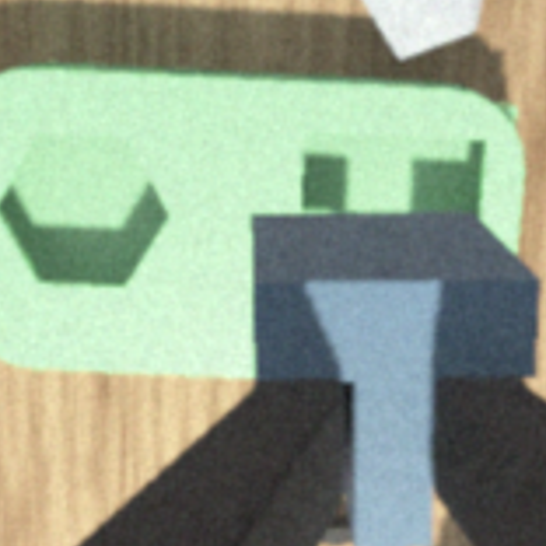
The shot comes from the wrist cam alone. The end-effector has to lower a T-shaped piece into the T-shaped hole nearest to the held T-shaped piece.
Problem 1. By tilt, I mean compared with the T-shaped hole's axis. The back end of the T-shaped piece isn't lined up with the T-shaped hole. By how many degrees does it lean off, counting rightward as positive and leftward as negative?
+2°

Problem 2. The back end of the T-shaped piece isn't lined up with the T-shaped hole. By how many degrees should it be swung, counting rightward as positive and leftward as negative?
-2°

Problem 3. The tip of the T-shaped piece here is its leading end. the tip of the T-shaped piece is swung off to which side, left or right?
left

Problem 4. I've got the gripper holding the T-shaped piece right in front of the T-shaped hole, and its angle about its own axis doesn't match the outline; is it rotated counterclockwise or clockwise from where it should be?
It's rotated 3° counterclockwise from where it should be.

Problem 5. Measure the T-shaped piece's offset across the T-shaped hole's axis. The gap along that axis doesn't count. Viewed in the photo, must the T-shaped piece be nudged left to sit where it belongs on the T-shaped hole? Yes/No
No
